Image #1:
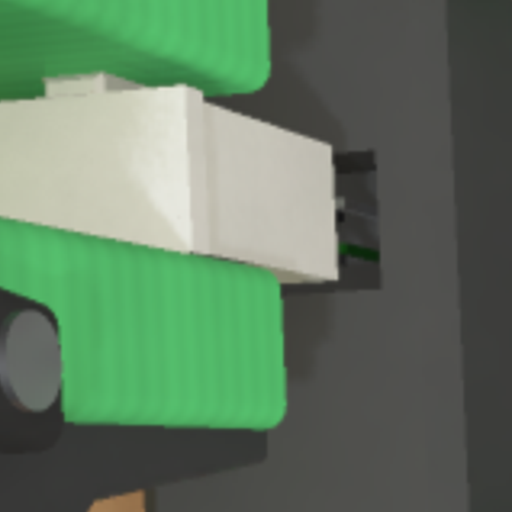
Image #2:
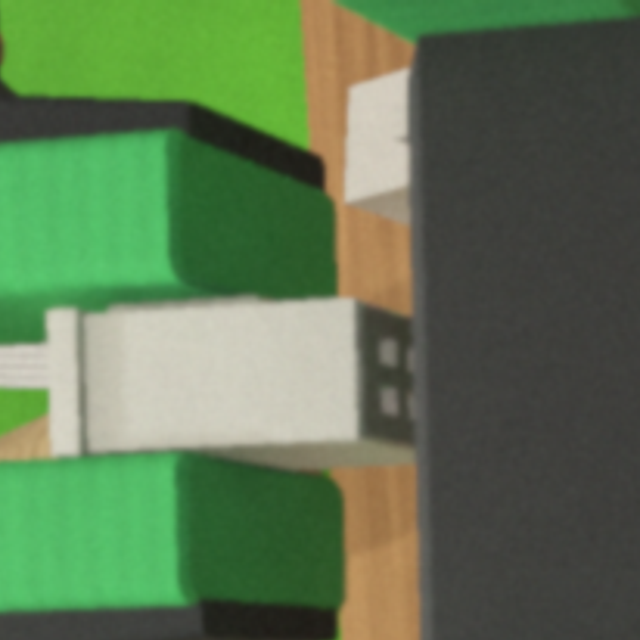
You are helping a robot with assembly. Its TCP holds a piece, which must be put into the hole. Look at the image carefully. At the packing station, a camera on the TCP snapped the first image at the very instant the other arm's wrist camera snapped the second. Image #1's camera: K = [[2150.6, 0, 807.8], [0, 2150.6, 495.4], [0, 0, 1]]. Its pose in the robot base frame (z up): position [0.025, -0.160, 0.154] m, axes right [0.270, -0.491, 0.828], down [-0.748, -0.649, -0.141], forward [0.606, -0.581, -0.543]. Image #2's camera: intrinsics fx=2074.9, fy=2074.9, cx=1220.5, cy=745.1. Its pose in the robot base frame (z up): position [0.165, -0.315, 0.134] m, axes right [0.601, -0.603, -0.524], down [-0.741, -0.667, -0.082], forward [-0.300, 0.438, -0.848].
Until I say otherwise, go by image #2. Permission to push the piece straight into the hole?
Yes. It's lined up and straight, so push it straight in.
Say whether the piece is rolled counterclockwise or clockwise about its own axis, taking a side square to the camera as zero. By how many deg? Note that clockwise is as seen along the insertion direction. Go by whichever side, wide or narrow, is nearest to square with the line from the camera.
Counterclockwise, 10°
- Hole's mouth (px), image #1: [289, 226]
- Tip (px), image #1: [249, 220]
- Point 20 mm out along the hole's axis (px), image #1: [135, 187]
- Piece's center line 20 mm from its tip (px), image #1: [82, 179]
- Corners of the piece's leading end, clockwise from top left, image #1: [160, 161], [333, 146], [339, 280], [166, 292]
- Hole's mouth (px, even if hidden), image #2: [493, 375]
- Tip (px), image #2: [416, 383]
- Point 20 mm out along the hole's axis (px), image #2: [207, 390]
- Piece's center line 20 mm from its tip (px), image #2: [135, 398]
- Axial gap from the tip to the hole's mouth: 5.4 mm
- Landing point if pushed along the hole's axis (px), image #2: [494, 379]
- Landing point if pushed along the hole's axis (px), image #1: [286, 229]
